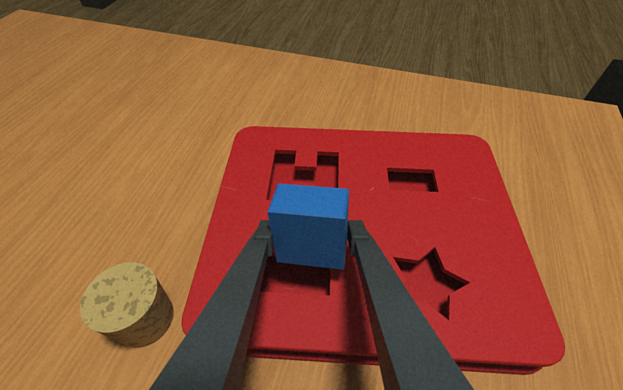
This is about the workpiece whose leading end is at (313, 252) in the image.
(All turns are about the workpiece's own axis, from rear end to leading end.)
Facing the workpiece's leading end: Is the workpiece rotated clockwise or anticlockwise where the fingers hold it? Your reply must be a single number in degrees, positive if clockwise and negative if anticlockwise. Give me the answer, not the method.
-10

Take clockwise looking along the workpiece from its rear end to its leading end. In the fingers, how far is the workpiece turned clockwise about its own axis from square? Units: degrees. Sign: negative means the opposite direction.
10
